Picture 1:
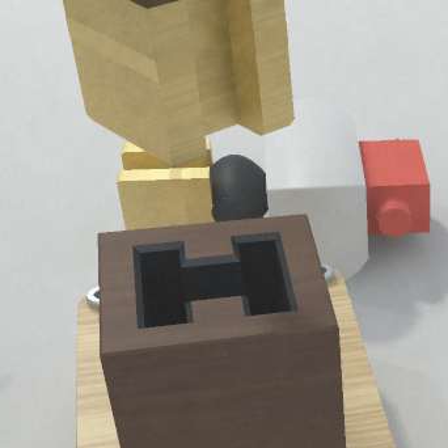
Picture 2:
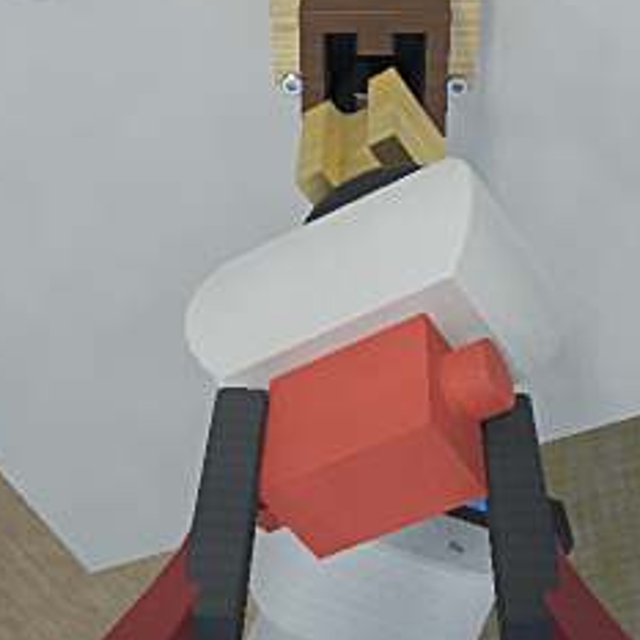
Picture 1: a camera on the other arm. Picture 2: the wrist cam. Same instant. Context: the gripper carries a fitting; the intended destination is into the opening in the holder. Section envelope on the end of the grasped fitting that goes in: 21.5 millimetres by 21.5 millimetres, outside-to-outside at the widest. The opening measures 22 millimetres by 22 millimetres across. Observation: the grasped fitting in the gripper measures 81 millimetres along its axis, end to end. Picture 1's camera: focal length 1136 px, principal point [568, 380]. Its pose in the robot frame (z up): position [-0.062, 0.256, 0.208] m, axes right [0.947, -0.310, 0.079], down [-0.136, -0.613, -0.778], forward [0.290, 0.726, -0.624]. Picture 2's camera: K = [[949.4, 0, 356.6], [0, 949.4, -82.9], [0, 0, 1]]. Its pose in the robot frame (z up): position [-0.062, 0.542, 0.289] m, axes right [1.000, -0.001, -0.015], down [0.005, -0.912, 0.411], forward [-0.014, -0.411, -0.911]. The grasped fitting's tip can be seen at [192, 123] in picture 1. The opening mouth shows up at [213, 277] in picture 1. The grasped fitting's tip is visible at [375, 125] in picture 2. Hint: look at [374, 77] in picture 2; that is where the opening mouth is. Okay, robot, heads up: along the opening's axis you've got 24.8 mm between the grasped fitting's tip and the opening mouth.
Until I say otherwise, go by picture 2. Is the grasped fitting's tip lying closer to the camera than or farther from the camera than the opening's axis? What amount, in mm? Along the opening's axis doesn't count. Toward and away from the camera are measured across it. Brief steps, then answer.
Picture 2: tip at [375, 125], opening at [374, 77]
Picture 1: tip at [192, 123], opening at [213, 277]
Let g be the gap along the axis, d the offset away from picture 2's camera, and s the offset to the right in picture 2
s ≈ 0.2 mm
In picture 2 it looks 9.9 mm out along the axis: 0.56 g + 0.83 d = 9.9
In picture 1 it looks 23.3 mm out along the axis: 0.84 g - 0.55 d + 0.01 s = 23.3
Solving: g = 24.7 mm, d = -4.7 mm
Answer: closer, 4.7 mm
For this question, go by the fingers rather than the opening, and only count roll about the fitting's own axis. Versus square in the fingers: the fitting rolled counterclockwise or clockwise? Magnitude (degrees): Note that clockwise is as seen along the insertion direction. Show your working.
Across its tip, its midline runs from [333, 146] to [417, 104]
Square in the fingers, that would run from [326, 124] to [424, 126]
So it's rolled about 32° counterclockwise
Answer: counterclockwise, 32°
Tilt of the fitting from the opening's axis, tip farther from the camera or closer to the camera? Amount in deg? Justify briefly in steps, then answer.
Tip at [375, 125]
50 mm back along its center line: [373, 311]
If it were straight, that would be at [376, 316]
The difference has a component of 4.2 px closer to the camera
At about 4.62 px/mm, that's 4.2 / 4.62 = 0.9 mm
Its back end leans asin(0.9 / 50) = 1° that way, so its tip points farther from the camera
Answer: farther, 1°
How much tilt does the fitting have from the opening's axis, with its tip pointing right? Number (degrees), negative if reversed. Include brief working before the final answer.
Tip at [375, 125]
50 mm back along its center line: [373, 311]
If it were straight, that would be at [376, 316]
The difference has a component of 2.3 px left
At about 6.25 px/mm, that's 2.3 / 6.25 = 0.4 mm
Its back end leans asin(0.4 / 50) = 0° that way
Answer: 0
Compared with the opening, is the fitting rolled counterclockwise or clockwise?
counterclockwise
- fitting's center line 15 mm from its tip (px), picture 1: [178, 25]
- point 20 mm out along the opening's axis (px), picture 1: [197, 166]
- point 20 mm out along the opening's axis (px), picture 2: [374, 129]
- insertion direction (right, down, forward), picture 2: [0.02, -0.41, 0.91]
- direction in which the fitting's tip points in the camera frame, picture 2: [0.02, -0.39, 0.92]
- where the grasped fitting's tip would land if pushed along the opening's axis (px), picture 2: [375, 60]
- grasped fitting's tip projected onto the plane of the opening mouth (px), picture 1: [211, 261]
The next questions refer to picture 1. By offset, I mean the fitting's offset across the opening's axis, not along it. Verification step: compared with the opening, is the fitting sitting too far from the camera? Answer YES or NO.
YES
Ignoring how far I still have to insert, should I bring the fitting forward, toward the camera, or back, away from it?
I should bring it forward.
